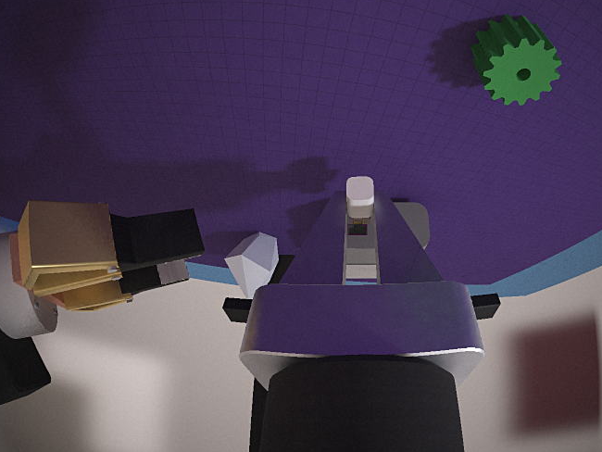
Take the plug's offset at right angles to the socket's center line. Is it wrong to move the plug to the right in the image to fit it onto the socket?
Yes
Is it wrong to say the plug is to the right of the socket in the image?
No
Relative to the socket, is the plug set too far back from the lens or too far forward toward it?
Too far forward toward the lens, 3.1 mm.
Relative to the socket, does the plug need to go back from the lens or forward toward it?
Back from the lens, 3.1 mm.
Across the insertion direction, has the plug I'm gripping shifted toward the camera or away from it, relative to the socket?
It has shifted toward the camera.
